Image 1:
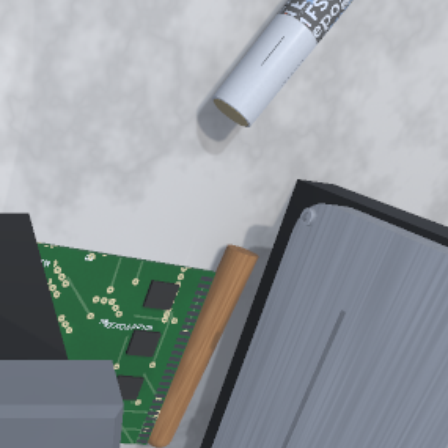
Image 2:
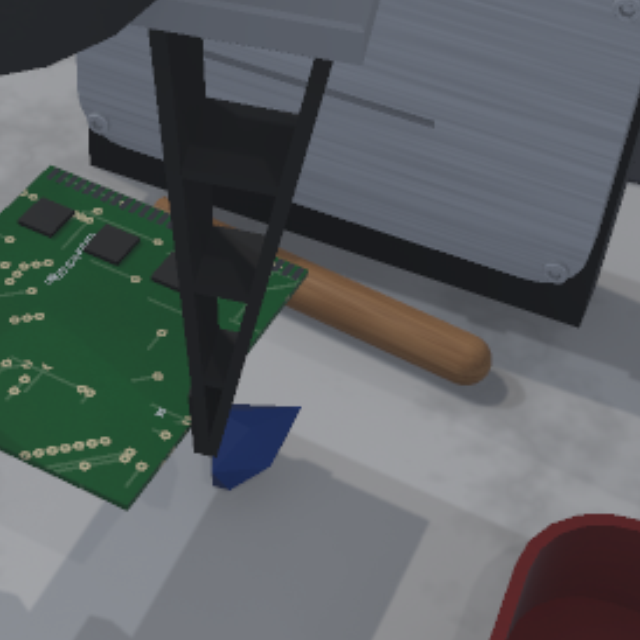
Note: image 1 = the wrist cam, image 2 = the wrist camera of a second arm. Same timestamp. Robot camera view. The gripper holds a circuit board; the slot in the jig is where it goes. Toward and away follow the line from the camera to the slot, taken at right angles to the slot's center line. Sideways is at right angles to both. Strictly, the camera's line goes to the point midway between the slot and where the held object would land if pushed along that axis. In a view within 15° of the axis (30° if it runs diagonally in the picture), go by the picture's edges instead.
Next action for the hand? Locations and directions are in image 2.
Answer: Tilt the circuit board's tail end 6° to the right, pivoting on its leading end. Move the circuit board 6 mm to the right and 4 mm nearer to the camera. Then push it straight in.
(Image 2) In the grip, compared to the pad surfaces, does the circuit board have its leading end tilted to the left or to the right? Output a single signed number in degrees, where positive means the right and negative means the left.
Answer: 14
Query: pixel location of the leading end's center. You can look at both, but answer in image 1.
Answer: (178, 363)
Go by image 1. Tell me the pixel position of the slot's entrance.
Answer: (307, 394)
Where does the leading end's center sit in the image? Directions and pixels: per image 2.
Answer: (176, 218)
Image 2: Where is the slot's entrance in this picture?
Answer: (304, 84)
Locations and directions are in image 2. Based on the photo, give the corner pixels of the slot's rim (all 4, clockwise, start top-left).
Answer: (182, 43), (432, 120), (431, 127), (182, 50)
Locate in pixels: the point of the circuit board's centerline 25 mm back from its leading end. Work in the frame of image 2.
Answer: (106, 296)
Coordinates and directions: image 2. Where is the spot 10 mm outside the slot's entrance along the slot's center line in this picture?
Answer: (286, 113)
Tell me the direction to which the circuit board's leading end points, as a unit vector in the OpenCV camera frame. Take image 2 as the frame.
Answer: [0.47, -0.59, 0.65]
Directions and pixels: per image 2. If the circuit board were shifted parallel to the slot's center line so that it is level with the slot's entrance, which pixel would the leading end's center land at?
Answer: (269, 80)
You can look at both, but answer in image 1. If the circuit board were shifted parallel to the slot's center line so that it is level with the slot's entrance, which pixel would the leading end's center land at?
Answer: (313, 369)
